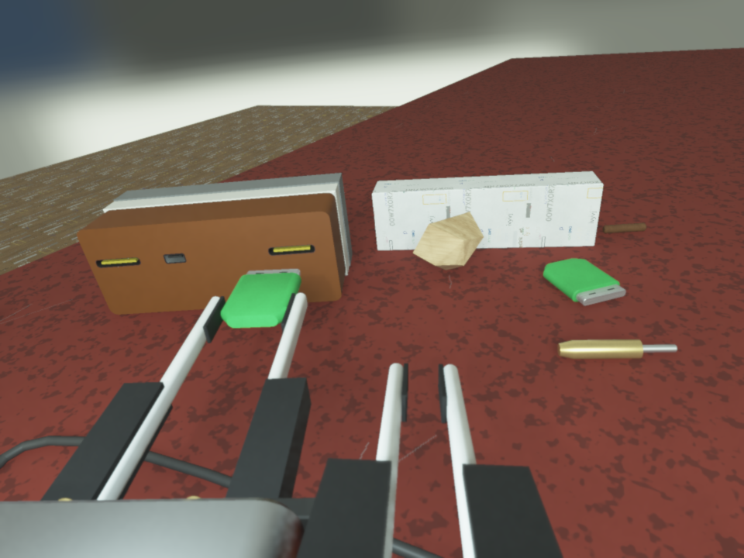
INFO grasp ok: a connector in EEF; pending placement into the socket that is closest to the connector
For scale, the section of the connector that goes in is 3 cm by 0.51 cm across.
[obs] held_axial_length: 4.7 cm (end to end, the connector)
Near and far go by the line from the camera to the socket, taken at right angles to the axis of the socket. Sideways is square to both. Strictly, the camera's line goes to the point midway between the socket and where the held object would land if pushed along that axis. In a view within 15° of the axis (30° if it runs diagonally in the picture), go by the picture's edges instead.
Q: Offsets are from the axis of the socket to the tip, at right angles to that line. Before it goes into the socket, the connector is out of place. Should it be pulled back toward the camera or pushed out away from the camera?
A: Pushed out
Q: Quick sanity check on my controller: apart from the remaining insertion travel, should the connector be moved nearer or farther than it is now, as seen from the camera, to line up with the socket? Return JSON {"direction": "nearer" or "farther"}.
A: {"direction": "farther"}
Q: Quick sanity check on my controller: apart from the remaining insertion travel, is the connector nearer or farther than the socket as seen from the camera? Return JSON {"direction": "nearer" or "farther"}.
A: {"direction": "nearer"}
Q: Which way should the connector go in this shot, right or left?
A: It should go right.
